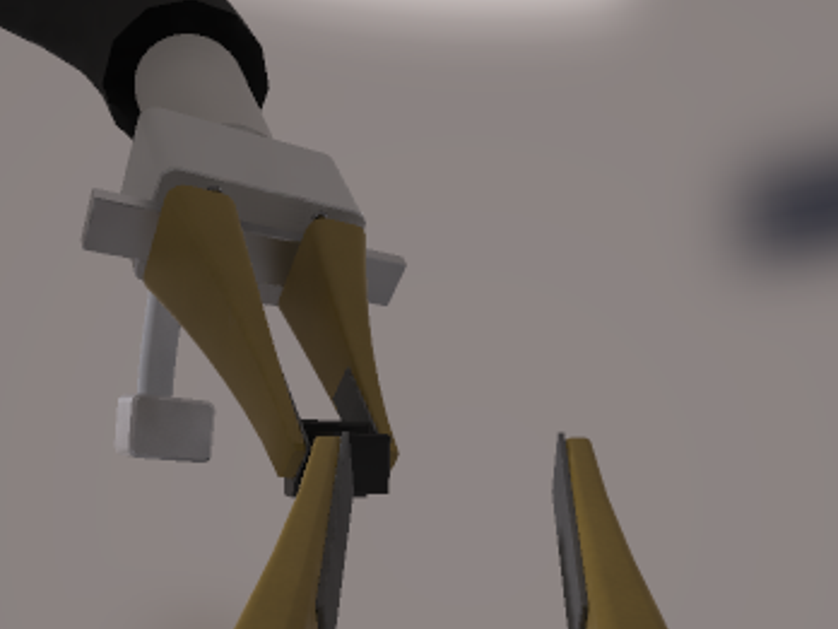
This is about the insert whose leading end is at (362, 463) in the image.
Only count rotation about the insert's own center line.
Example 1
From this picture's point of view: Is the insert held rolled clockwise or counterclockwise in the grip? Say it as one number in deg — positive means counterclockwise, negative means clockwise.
+3

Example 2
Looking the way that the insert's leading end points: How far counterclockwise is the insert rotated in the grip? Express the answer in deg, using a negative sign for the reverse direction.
-3

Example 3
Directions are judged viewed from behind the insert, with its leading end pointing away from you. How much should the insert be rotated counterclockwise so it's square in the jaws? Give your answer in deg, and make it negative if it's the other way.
+3
